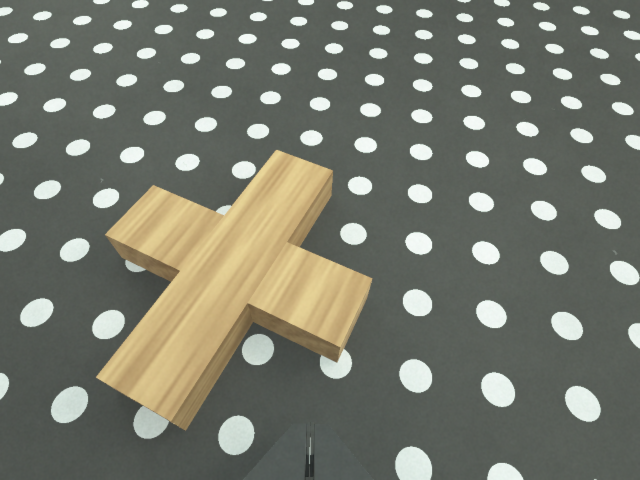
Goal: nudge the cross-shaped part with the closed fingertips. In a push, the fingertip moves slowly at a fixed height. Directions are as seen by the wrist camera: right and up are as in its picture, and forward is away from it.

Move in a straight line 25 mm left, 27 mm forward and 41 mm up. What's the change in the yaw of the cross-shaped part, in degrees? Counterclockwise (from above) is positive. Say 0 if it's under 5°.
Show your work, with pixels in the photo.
The push goes from (310, 432) to (244, 283).
In the photo, it goes mostly up.
The center of mass is at (238, 267).
The push's line passes through the center of mass.
Pushing up, through the center of mass, slides it with almost no turn.
Answer: 0
